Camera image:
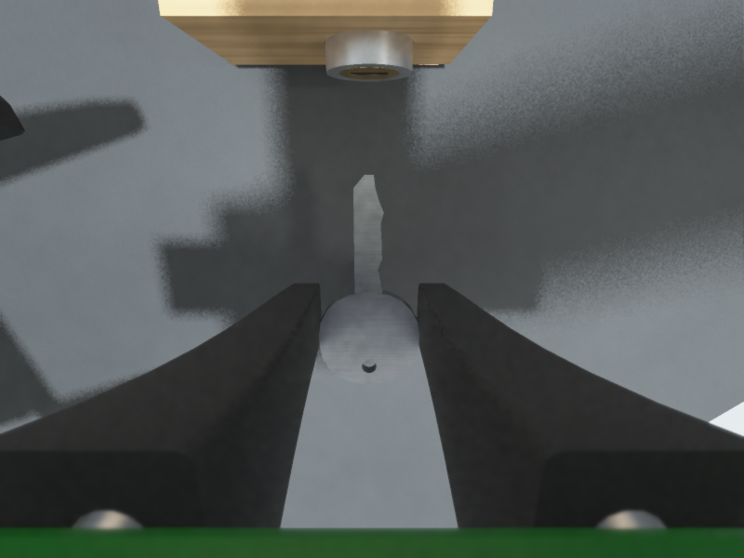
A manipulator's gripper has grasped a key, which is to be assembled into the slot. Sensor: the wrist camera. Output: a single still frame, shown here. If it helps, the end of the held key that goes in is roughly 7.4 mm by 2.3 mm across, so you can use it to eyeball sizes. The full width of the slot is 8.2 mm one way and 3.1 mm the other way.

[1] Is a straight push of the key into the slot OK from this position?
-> Yes. It's lined up and straight, so push it straight in.
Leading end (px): [368, 174]
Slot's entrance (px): [369, 73]
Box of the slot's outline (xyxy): [350, 72, 387, 74]
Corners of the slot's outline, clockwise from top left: [350, 72], [387, 72], [387, 74], [351, 74]
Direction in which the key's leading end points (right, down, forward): [0.00, -0.95, -0.31]
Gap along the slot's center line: 22 mm
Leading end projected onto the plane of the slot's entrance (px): [368, 73]
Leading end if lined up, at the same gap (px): [369, 174]
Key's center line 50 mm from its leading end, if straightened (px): [369, 361]
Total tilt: 0.1 degrees
